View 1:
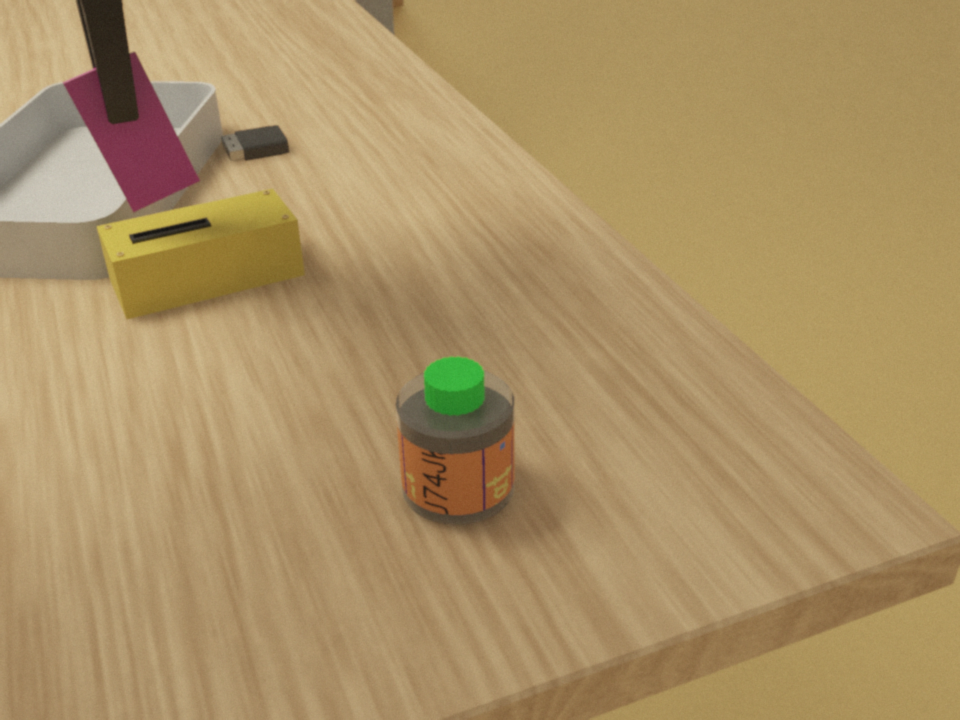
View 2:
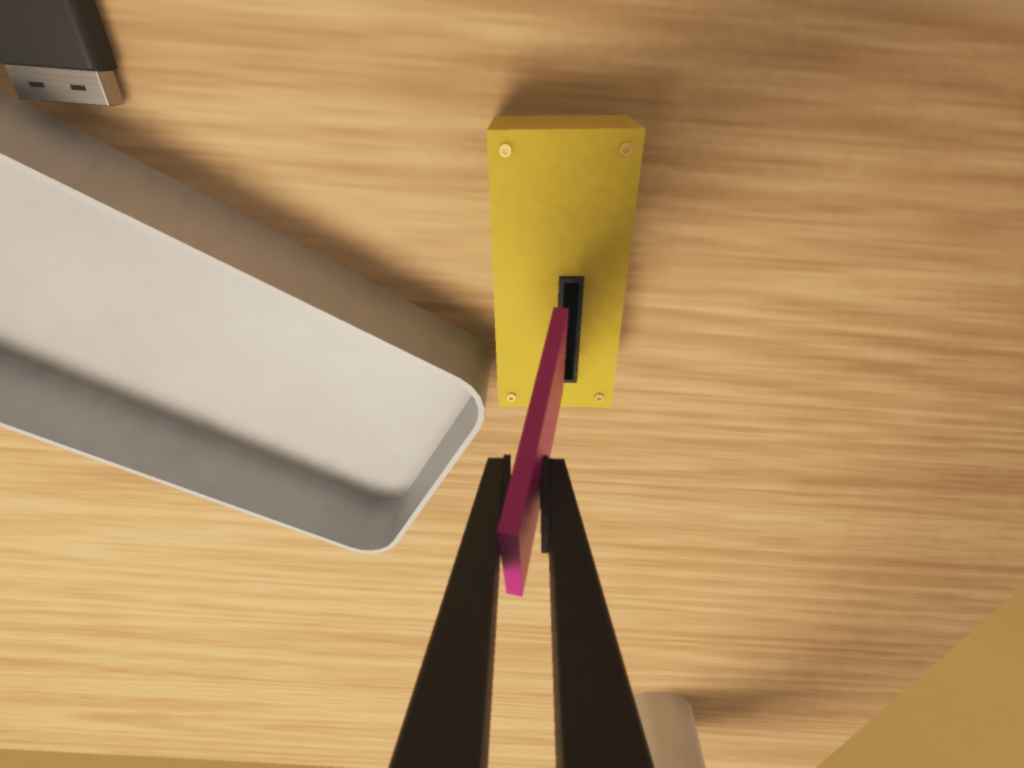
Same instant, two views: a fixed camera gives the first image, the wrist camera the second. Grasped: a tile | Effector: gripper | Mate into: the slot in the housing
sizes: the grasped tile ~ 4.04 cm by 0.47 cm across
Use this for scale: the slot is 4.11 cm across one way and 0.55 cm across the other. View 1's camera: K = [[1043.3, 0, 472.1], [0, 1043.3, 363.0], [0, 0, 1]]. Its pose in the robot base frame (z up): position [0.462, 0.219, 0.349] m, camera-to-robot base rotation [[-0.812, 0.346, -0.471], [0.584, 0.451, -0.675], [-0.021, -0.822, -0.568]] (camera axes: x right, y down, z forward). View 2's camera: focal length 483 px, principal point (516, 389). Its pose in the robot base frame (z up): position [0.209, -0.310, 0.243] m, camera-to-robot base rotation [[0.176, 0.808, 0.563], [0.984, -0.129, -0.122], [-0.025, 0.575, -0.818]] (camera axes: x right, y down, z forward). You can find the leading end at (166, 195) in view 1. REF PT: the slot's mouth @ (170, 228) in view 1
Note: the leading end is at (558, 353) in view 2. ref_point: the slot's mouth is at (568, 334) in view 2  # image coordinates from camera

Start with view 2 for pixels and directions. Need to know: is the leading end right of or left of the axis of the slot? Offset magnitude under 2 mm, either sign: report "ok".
left

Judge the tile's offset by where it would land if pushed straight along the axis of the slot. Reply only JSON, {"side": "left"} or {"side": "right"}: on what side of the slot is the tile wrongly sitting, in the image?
{"side": "left"}

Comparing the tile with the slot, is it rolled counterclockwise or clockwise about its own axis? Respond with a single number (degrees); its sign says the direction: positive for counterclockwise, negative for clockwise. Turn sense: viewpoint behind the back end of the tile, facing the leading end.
-1

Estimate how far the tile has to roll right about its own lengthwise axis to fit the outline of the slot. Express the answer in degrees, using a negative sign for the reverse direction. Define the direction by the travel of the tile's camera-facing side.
-1

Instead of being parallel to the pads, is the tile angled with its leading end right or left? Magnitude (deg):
right, 11 degrees

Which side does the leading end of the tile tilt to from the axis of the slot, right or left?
right

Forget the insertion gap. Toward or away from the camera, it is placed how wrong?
Too much toward the camera

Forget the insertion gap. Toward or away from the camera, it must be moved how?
Away from the camera

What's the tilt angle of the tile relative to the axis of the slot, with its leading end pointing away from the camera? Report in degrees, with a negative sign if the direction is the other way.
-13

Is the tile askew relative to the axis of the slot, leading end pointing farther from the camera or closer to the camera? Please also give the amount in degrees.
closer, 13 degrees
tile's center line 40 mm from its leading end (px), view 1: (131, 129)
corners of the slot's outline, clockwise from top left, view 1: (131, 234), (204, 218), (207, 222), (133, 238)
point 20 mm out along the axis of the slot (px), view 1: (163, 195)
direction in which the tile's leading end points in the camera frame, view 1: [0.32, 0.81, 0.49]
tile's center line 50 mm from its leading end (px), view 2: (531, 478)
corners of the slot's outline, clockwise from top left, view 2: (563, 283), (579, 282), (573, 380), (559, 380)
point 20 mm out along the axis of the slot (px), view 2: (572, 362)
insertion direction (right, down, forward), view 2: [0.03, -0.58, 0.82]
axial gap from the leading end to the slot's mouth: 17.5 mm
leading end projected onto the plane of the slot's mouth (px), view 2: (556, 328)
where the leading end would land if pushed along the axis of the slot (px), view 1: (172, 224)

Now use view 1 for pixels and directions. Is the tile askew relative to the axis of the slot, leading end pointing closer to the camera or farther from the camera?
closer

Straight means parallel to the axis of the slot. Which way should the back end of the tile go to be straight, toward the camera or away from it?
Toward the camera, by 9°.
